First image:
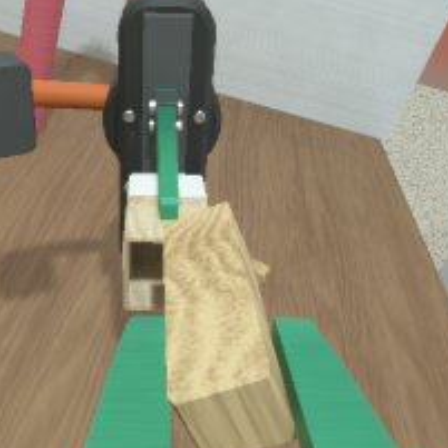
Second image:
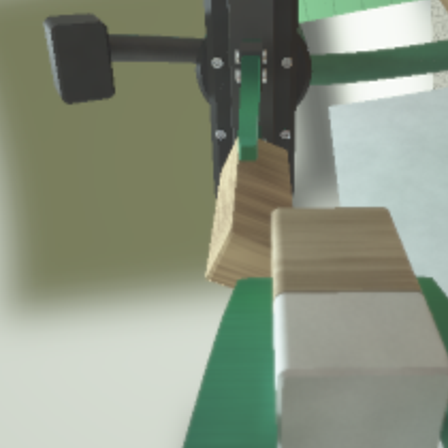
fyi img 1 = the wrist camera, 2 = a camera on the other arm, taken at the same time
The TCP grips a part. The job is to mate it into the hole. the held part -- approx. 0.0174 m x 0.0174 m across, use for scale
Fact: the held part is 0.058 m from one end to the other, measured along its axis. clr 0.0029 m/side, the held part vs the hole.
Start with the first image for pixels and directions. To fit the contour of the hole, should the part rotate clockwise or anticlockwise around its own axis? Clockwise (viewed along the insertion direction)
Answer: Clockwise
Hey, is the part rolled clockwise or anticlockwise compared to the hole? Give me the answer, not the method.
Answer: Anticlockwise
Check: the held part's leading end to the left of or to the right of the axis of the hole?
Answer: Right
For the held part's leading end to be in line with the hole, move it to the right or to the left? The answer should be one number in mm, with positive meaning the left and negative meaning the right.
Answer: 11
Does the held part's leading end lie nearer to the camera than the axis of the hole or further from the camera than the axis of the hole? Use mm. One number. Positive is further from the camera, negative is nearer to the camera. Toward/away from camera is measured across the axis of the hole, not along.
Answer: -17
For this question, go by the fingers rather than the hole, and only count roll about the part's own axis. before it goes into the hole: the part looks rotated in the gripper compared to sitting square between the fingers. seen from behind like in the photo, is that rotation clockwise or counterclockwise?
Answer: counterclockwise
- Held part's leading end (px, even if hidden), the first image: x=206, y=237
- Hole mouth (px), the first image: x=167, y=276
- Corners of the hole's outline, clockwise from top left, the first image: x=127, y=241, x=210, y=243, x=205, y=308, x=127, y=307
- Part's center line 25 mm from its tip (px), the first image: x=216, y=297
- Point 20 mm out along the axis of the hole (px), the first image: x=169, y=322
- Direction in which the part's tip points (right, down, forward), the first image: [0.00, -0.47, 0.88]
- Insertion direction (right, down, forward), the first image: [0.00, -0.47, 0.88]
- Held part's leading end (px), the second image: x=250, y=267
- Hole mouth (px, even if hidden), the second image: x=328, y=255
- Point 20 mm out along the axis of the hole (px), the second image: x=319, y=207
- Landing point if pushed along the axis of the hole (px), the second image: x=249, y=288
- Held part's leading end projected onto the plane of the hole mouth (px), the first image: x=204, y=223
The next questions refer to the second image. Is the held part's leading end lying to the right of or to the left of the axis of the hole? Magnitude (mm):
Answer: Left, 19 mm
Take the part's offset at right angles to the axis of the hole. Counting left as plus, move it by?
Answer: -19 mm
